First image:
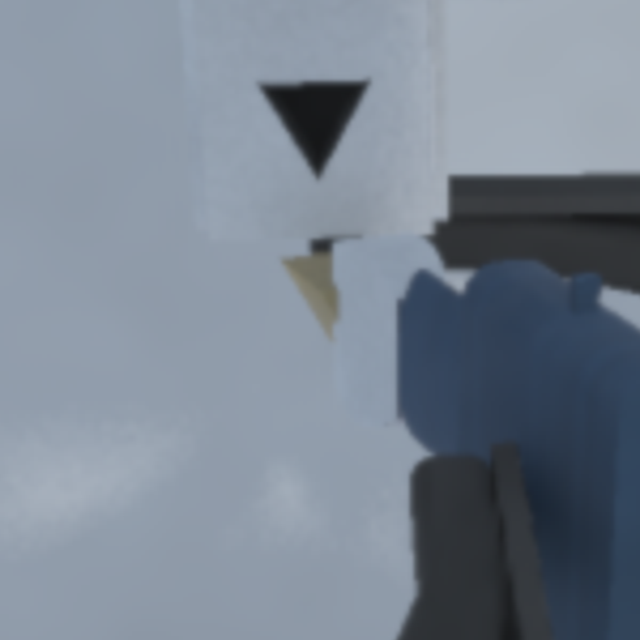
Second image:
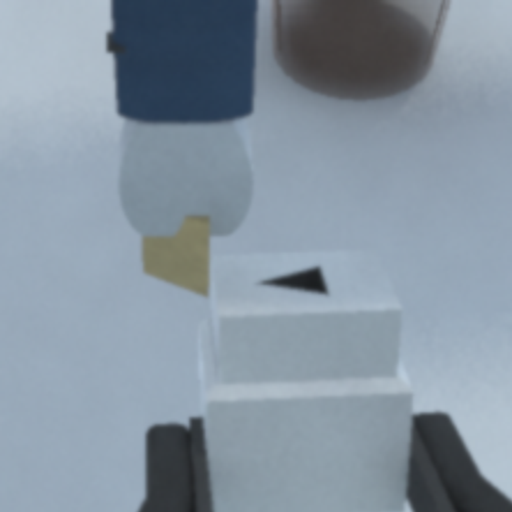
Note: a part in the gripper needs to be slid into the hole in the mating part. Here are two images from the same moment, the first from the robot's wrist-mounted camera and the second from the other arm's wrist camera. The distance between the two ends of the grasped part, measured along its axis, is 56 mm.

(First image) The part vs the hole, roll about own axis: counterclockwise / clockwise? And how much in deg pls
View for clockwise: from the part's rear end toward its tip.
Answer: Clockwise, 2 degrees

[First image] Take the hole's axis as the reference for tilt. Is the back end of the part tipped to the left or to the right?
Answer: right

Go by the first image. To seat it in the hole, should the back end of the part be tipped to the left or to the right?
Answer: left

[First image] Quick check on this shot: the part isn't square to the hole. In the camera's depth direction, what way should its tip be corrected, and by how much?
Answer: Toward the camera, 2°

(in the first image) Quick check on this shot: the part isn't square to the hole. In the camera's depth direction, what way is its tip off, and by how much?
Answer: Away from the camera, 2°

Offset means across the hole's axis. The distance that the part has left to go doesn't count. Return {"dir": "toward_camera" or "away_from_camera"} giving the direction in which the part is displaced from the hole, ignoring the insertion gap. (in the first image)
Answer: {"dir": "away_from_camera"}

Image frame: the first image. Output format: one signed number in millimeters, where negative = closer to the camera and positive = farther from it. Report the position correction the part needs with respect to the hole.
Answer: -12
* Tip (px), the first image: [327, 281]
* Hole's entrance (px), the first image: [315, 115]
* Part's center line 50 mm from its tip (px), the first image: [617, 512]
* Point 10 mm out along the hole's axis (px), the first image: [315, 152]
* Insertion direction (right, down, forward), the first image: [-0.02, -0.52, 0.85]
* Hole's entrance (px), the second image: [301, 281]
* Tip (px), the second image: [186, 273]
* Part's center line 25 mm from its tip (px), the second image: [184, 52]
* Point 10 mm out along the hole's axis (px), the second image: [303, 185]
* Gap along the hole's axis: 2 mm
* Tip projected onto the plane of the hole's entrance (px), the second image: [186, 287]
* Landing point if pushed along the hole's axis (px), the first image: [327, 274]

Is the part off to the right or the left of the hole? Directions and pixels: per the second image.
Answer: It's off to the left.

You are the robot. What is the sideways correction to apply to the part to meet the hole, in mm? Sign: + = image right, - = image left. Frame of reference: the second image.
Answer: +12 mm
